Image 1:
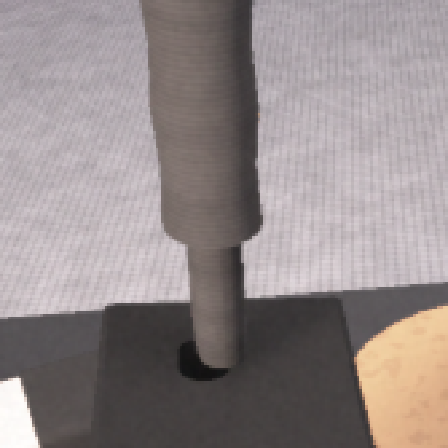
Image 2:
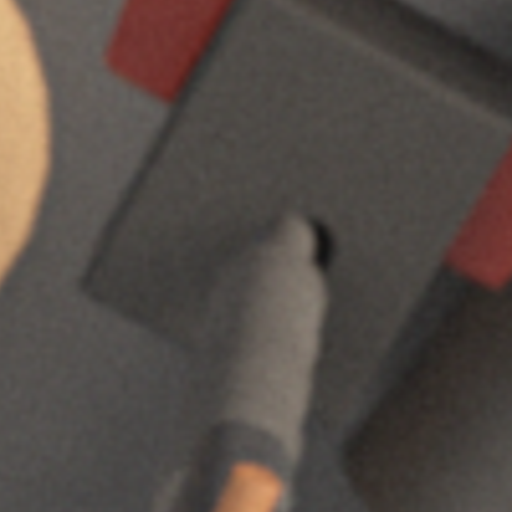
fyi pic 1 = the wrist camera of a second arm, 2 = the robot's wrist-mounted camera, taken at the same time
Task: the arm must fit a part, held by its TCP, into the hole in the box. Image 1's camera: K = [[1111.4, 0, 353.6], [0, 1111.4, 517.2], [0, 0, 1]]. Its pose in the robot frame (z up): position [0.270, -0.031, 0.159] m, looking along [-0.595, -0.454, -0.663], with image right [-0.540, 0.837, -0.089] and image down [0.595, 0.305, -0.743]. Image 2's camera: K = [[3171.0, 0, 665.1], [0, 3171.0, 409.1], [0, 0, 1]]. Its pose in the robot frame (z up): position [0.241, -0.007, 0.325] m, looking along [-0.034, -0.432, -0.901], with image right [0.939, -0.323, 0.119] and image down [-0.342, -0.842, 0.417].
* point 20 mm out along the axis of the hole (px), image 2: (268, 357)
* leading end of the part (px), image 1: (221, 346)
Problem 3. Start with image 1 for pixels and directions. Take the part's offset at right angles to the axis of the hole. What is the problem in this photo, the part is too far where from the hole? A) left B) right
B
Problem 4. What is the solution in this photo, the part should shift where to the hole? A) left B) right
A
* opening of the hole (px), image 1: (203, 359)
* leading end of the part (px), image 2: (278, 254)
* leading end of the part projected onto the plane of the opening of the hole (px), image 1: (221, 358)
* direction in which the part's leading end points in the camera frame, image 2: [-0.05, -0.34, 0.94]
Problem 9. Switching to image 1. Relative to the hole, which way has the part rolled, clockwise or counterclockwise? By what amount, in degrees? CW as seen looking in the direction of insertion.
counterclockwise, 6 degrees
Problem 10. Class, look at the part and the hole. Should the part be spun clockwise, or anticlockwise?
clockwise
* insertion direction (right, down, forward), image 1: [-0.03, 0.77, 0.64]
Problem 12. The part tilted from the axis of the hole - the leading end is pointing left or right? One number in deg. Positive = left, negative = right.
-1
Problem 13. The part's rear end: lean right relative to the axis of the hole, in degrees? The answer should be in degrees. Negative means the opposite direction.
-1
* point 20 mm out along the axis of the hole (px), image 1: (189, 127)
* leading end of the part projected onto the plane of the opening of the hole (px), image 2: (280, 249)
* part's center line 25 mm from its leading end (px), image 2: (252, 366)
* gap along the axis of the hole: 1.3 mm
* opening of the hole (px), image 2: (298, 259)
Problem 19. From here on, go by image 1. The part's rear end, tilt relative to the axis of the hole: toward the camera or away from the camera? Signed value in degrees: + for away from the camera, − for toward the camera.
-3
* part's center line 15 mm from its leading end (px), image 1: (209, 180)
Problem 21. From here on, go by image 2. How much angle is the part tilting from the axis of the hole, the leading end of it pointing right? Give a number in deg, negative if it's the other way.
-1
